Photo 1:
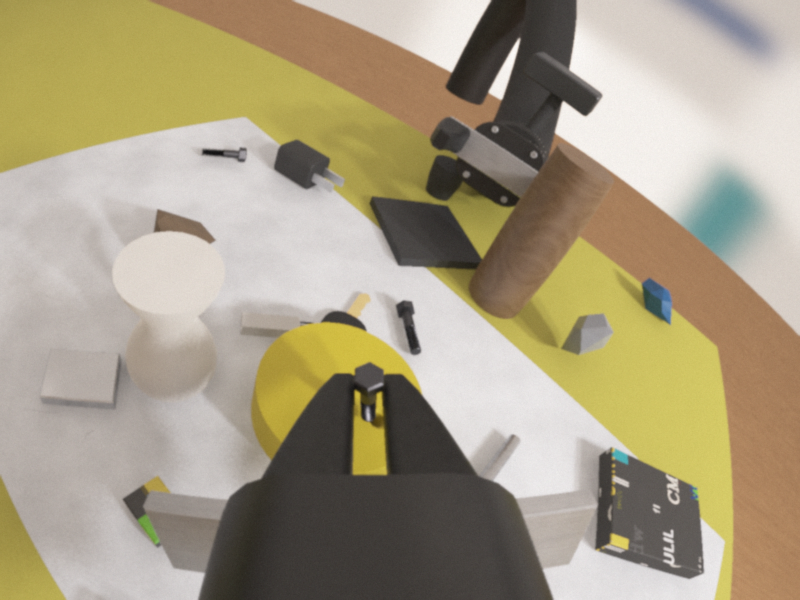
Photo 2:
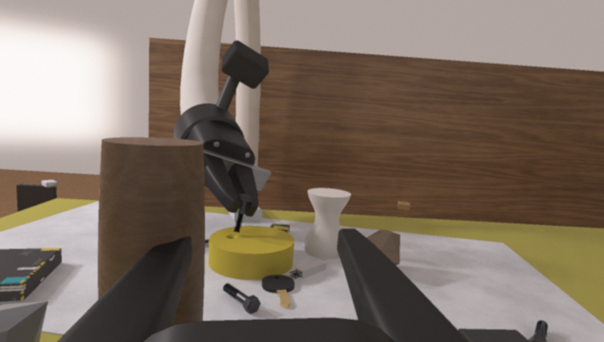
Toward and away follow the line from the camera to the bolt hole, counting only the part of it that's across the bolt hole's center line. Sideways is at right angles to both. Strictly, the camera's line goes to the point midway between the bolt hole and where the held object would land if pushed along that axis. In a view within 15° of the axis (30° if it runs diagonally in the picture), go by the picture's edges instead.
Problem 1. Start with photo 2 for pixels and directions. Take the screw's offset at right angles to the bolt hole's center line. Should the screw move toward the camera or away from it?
toward
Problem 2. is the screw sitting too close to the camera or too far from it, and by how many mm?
too far from the camera, 3.1 mm
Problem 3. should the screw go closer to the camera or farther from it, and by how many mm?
closer to the camera, 3.1 mm
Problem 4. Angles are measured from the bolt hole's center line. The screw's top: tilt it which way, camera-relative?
Toward the camera.
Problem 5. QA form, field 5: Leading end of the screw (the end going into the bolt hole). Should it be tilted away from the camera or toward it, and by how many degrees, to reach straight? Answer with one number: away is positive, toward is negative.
14°
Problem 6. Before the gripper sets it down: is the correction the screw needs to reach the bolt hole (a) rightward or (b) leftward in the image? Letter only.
b
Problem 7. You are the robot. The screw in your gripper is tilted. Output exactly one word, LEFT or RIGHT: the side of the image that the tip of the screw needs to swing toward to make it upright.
RIGHT
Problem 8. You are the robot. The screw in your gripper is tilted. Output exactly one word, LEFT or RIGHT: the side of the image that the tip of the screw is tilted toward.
LEFT
